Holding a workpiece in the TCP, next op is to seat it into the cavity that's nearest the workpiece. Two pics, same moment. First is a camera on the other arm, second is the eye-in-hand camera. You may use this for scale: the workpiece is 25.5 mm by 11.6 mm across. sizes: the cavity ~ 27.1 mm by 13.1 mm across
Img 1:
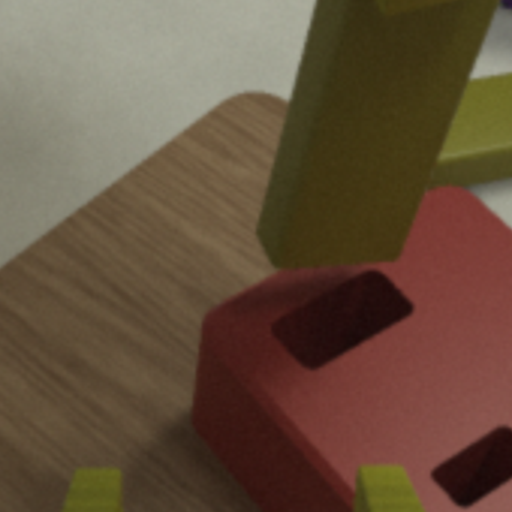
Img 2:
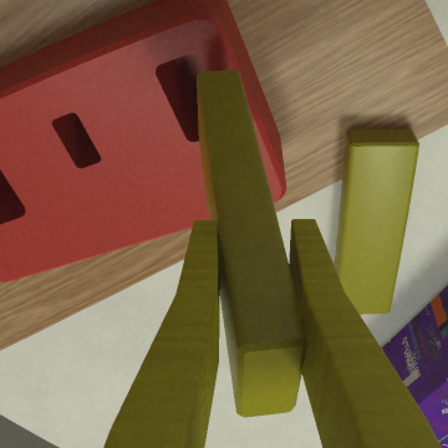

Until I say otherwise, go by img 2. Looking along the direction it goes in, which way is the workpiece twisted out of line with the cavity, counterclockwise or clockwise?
It's twisted 20° clockwise out of line.
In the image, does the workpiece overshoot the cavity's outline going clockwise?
Yes.
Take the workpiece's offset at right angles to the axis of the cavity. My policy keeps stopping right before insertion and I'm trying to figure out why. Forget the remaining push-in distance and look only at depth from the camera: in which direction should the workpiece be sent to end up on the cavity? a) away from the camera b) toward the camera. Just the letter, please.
a
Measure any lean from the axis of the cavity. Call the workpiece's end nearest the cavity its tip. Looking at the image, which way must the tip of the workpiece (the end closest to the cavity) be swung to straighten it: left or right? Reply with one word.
right
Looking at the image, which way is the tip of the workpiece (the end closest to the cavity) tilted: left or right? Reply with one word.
left
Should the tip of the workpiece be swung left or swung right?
It should be swung right.
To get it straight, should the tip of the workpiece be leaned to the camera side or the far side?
Lean it 7° to the far side.
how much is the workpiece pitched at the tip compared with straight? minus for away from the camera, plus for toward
+7°
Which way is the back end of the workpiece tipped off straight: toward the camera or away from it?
The back end is tipped away from the camera.
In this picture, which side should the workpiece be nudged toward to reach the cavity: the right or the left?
It should be nudged toward the left.
